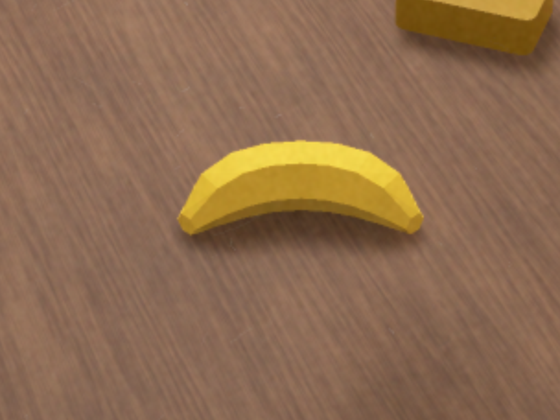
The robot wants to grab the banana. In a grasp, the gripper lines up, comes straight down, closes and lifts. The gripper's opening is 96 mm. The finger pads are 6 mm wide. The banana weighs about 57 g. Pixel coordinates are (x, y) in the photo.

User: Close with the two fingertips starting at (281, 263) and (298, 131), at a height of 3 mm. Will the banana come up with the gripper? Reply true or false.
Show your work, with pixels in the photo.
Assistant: Way in: clear.
The fingers overlap it by 25 mm from their tips.
Width at the pads: 33 mm
Once gripped, the pads press on it about 10° from head-on.
Weight: about 57 g
Center of mass: (301, 184), 6 mm horizontally from the middle of where it's gripped
The pads can hold that.
Answer: true
